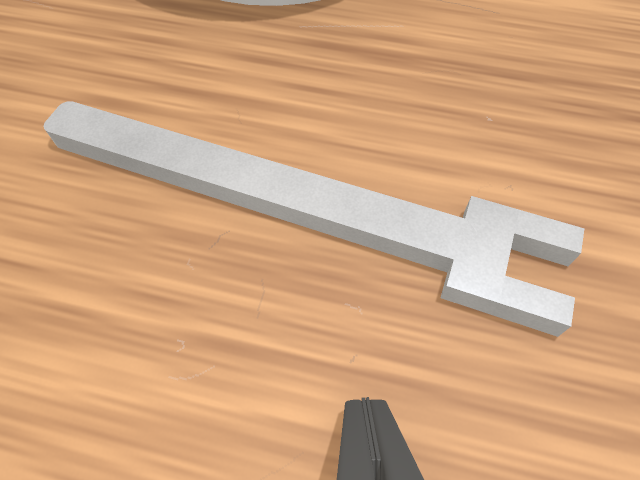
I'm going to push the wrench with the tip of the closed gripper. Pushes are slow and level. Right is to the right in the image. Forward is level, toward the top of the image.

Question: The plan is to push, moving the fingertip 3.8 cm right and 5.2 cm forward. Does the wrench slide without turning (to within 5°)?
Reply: No.

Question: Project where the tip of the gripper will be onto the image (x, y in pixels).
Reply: (489, 222)

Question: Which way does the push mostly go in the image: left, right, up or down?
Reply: up

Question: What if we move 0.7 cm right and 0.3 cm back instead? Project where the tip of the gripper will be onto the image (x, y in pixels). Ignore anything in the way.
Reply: (395, 422)
